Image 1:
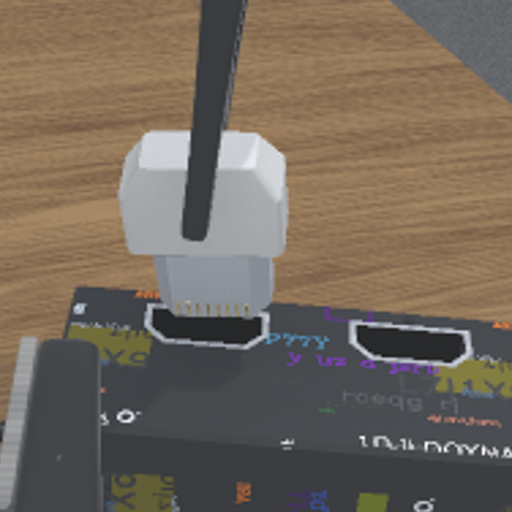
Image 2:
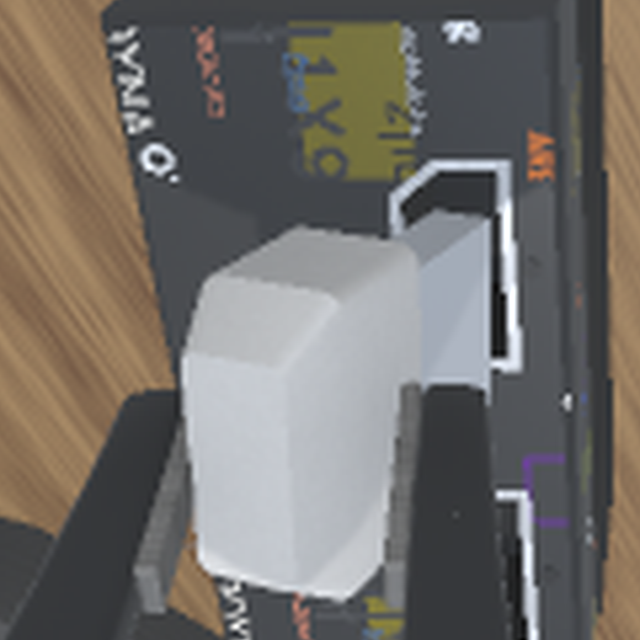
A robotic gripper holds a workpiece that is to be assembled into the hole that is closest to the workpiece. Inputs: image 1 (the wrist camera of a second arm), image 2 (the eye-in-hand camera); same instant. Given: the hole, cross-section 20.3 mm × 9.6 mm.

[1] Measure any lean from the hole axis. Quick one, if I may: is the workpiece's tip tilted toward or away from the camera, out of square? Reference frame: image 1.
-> Away
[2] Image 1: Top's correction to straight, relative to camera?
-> 16° away from the camera.
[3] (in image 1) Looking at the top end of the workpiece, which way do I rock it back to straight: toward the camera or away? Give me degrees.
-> Away from the camera, 16°
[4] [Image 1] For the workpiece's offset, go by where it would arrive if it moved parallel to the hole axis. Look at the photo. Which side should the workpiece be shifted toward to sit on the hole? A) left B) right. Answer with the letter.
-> A
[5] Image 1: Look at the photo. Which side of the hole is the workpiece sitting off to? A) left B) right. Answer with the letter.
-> B
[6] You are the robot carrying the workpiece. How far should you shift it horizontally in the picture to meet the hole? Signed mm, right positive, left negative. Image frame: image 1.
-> -1 mm
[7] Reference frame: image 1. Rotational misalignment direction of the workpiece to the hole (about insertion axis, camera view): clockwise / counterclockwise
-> clockwise
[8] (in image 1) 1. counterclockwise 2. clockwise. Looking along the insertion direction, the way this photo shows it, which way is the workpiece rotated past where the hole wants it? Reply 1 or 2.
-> 2
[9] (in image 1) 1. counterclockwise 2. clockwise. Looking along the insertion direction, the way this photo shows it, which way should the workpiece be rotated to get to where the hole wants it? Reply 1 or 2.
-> 1
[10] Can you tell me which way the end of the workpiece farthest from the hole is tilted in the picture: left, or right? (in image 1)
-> Left
